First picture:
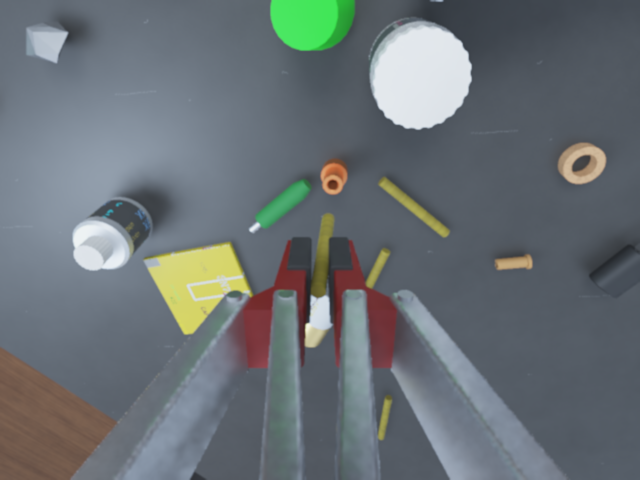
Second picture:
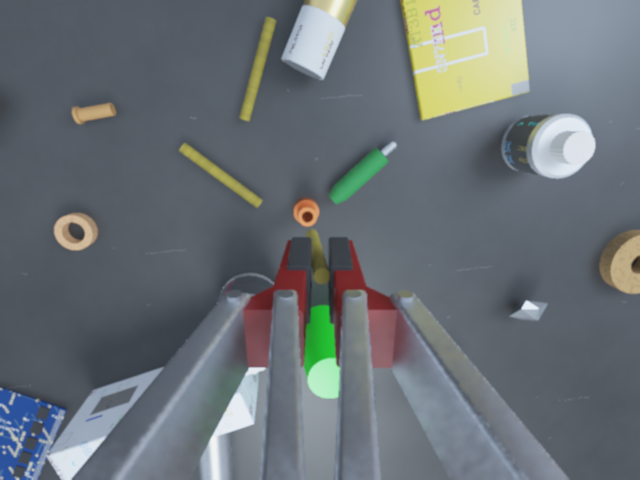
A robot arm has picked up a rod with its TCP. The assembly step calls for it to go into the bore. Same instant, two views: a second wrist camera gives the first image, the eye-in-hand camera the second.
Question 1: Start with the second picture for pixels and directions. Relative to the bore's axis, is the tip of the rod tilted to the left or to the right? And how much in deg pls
0°
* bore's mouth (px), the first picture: (332, 185)
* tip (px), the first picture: (328, 218)
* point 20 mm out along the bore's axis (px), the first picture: (330, 200)
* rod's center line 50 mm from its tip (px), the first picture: (319, 279)
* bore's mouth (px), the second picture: (307, 217)
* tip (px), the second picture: (311, 235)
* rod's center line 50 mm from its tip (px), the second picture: (320, 268)
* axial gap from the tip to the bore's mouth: 41.4 mm
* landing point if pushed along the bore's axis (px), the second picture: (307, 217)
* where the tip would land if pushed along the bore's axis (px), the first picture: (333, 185)
